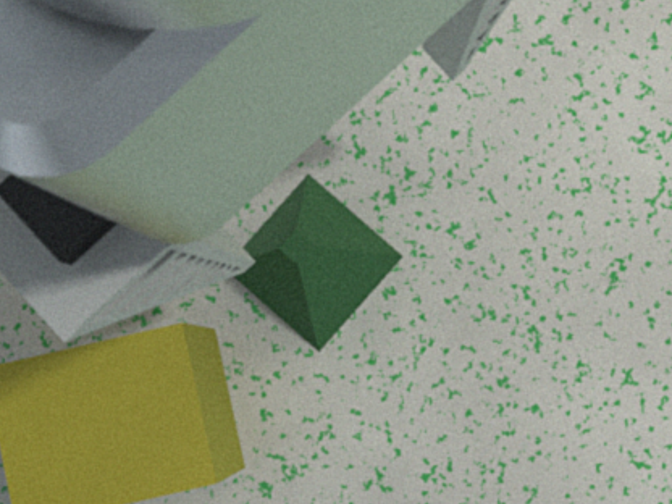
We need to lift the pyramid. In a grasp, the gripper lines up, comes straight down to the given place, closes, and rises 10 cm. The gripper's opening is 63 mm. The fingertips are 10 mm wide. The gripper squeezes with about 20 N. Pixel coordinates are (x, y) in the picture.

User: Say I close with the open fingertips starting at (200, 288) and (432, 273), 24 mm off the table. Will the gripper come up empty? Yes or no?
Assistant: Yes
